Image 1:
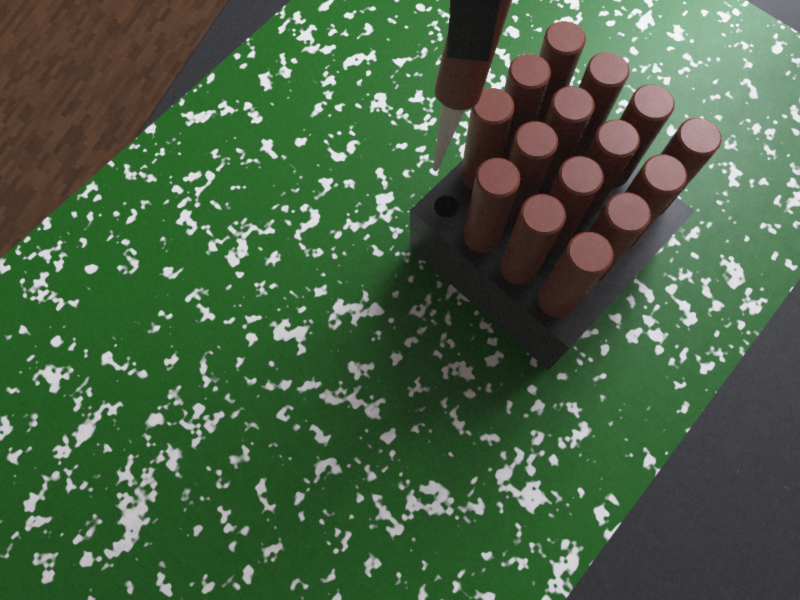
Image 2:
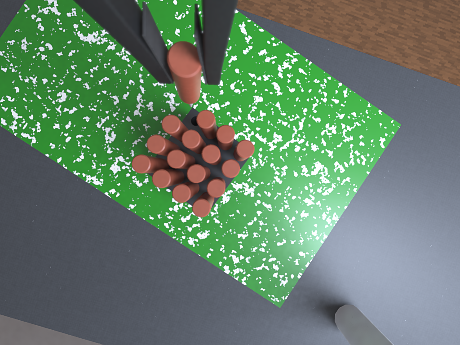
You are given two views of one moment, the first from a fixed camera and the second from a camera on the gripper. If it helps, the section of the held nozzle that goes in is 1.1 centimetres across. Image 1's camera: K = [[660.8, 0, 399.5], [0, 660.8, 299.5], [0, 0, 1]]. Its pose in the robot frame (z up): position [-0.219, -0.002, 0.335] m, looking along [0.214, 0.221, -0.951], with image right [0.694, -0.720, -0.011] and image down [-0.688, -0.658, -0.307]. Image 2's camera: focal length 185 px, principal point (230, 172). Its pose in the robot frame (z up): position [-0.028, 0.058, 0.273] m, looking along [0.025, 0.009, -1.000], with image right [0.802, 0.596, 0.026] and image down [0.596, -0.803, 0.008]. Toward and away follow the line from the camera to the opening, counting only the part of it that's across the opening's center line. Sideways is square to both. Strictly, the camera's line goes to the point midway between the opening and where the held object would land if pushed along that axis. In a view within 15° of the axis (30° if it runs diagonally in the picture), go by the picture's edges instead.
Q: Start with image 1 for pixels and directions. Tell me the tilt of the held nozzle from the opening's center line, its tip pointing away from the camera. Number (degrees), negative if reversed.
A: -9

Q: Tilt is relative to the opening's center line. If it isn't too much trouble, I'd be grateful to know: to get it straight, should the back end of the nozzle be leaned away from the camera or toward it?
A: Toward
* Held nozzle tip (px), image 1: (435, 169)
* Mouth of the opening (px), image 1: (446, 206)
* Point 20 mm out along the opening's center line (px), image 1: (448, 188)
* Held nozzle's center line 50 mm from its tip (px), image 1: (457, 91)
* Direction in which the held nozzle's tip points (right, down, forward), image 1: [-0.12, 0.43, 0.89]
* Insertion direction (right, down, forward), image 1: [0.01, 0.31, 0.95]
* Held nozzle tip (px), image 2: (190, 106)
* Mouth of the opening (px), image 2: (195, 121)
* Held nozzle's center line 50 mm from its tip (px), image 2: (189, 92)
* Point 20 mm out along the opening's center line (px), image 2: (193, 116)
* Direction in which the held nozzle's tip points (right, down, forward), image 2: [-0.18, -0.12, 0.98]
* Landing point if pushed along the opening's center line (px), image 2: (196, 115)
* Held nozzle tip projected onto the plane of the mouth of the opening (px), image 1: (432, 204)

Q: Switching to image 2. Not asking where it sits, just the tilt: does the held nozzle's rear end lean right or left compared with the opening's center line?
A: Right

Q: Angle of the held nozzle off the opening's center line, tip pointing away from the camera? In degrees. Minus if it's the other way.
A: 10

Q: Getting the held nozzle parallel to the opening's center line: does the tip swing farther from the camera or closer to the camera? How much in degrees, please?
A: Closer, 10 deg
